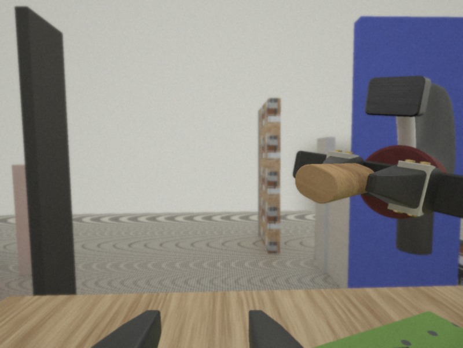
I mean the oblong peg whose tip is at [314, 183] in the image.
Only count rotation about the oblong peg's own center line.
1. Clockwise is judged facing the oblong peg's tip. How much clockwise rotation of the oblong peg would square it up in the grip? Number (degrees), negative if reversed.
-13
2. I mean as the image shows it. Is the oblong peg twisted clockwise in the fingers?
yes
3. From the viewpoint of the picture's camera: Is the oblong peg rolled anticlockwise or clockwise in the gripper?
clockwise
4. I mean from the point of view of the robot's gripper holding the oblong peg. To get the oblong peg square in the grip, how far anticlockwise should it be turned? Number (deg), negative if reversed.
-13
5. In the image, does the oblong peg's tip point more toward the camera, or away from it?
toward
